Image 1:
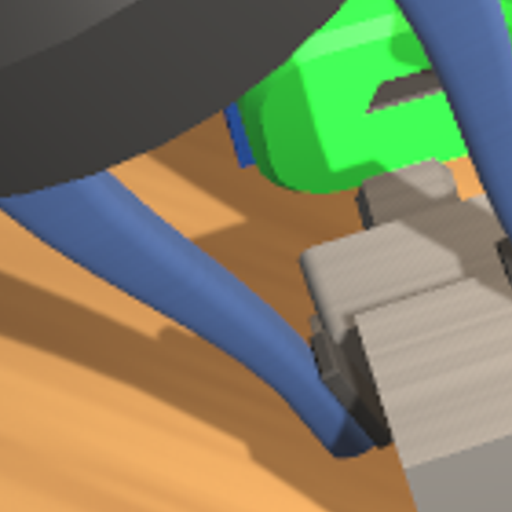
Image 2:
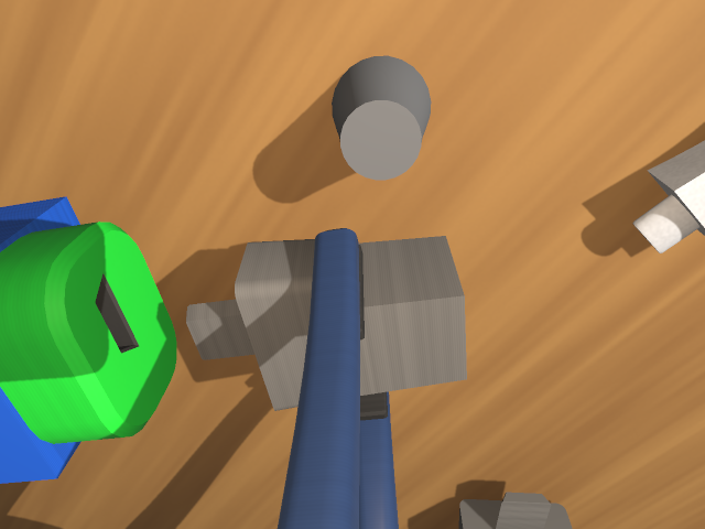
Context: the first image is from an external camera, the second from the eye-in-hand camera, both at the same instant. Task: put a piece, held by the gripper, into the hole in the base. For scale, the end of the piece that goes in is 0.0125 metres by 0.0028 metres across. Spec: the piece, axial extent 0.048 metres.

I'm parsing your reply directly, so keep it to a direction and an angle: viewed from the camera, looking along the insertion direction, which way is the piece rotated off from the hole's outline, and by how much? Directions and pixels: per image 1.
counterclockwise 4°

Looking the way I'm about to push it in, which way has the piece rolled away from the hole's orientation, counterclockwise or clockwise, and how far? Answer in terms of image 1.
Counterclockwise, 4°.

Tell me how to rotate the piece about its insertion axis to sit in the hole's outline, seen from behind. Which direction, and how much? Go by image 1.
Clockwise, 4 degrees

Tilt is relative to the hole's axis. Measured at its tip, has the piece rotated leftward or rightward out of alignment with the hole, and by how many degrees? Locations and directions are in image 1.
Rightward, 2°

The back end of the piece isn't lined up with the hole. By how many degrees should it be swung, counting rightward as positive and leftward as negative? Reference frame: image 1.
+2°

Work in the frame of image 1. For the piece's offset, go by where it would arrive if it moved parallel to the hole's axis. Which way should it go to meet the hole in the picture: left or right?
Right

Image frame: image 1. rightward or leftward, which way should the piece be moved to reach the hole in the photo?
rightward

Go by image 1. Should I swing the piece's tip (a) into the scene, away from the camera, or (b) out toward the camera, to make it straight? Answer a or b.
a

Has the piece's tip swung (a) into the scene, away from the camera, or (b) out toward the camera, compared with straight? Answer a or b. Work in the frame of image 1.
b

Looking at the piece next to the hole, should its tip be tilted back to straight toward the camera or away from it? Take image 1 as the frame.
Its tip should be tilted back away from the camera.
